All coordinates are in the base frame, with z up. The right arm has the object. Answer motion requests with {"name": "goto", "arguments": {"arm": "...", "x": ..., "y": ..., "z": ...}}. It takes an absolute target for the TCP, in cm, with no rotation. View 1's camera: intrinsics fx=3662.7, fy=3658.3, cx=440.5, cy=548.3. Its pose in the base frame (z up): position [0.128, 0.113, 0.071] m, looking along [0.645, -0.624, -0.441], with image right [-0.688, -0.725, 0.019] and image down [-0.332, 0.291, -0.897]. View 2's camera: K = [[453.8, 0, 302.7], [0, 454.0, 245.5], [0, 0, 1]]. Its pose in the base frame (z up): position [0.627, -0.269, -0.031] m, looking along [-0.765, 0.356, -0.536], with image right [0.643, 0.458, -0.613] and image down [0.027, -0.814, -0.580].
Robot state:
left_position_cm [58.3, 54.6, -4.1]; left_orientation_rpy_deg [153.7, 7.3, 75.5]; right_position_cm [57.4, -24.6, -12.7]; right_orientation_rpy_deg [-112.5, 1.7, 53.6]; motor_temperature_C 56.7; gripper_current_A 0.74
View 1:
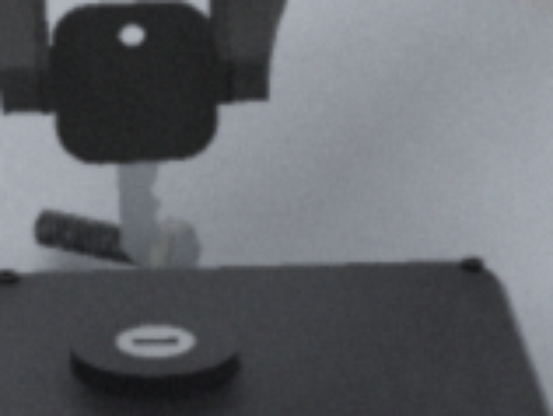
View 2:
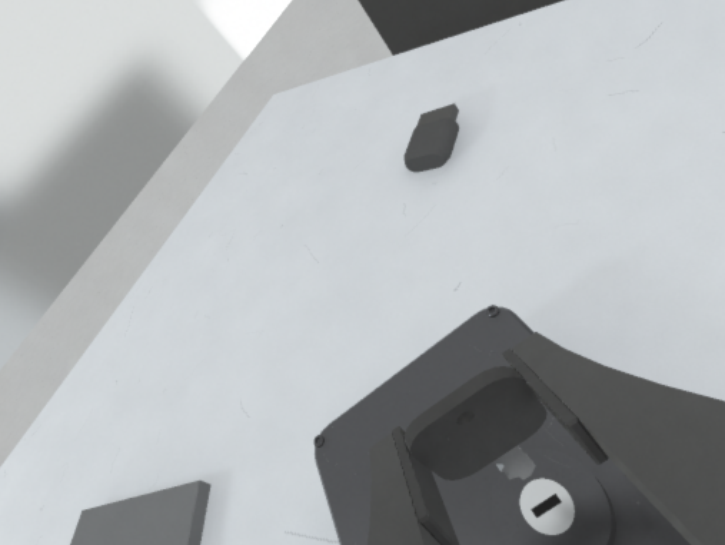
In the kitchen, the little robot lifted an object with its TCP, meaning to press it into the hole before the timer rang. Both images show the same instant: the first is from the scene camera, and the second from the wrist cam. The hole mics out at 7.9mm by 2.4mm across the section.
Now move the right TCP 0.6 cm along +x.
{"name": "goto", "arguments": {"arm": "right", "x": 58.0, "y": -24.6, "z": -12.7}}
